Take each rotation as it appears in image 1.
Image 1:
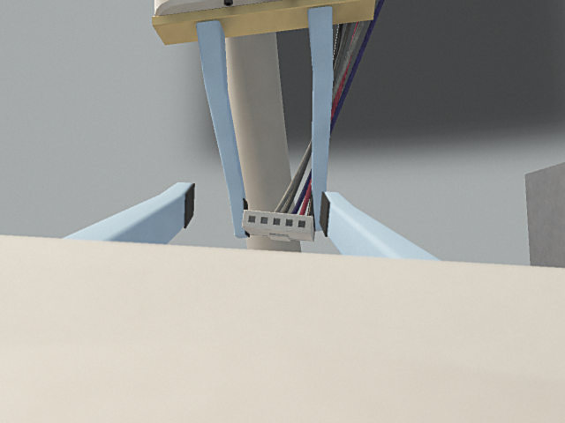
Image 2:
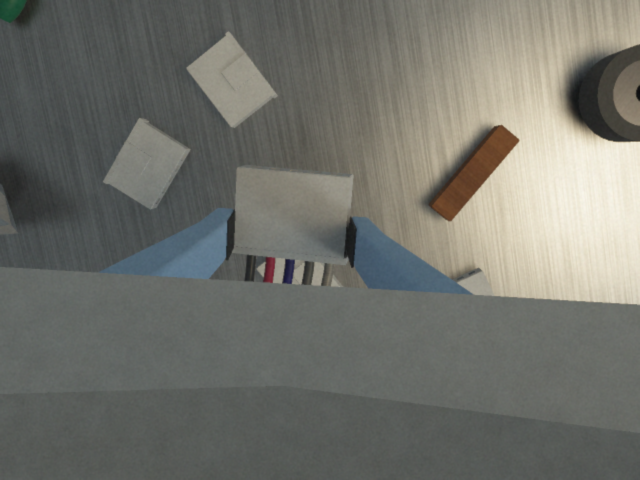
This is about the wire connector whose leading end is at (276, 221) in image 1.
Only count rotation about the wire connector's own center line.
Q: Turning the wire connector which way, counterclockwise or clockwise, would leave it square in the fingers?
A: Counterclockwise
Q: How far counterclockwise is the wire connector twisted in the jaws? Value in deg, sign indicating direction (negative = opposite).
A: -11
